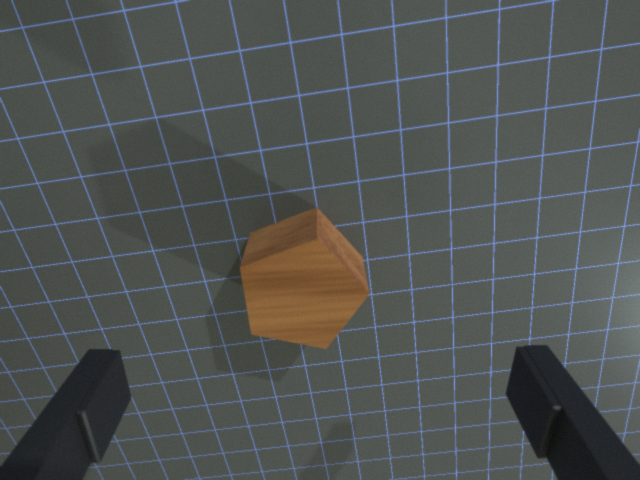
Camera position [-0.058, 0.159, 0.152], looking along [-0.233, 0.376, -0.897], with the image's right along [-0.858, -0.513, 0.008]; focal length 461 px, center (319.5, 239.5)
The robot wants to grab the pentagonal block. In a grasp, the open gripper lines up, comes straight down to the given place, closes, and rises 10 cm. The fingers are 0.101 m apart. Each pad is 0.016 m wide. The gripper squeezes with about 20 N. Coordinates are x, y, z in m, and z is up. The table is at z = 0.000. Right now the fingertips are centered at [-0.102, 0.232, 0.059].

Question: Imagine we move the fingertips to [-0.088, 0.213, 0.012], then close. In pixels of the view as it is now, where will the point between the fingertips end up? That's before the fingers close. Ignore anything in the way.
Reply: [310, 217]

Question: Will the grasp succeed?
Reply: No.
